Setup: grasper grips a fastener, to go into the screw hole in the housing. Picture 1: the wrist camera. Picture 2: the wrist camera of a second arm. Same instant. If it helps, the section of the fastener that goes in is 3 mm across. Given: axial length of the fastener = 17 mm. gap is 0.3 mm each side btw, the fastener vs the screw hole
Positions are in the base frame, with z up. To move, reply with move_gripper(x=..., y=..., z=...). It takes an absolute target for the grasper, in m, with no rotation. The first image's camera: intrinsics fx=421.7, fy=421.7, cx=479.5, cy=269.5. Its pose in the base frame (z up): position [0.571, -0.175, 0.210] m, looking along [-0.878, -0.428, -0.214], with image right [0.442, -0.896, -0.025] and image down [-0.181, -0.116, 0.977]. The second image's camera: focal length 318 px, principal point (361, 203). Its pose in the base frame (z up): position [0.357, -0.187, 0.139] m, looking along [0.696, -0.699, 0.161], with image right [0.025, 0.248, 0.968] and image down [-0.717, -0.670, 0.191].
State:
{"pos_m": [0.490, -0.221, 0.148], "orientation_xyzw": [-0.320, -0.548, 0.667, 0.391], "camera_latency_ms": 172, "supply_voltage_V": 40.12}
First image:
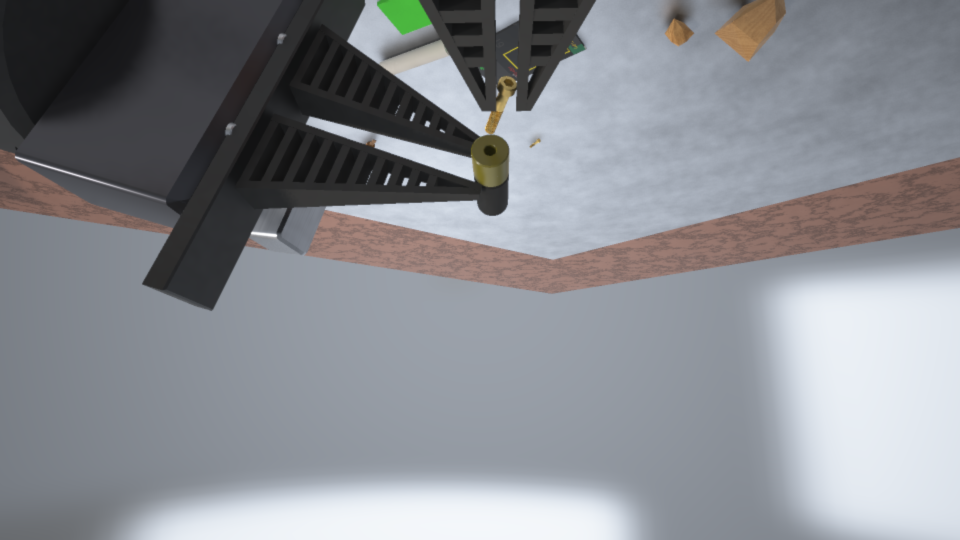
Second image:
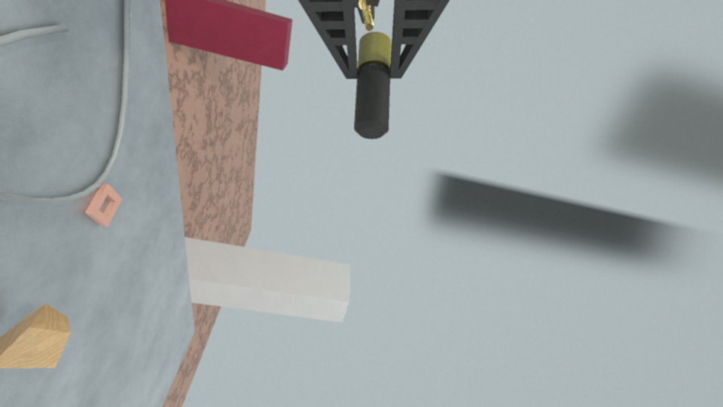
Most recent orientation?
[-0.320, -0.548, 0.667, 0.391]

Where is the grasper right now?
[0.490, -0.221, 0.148]
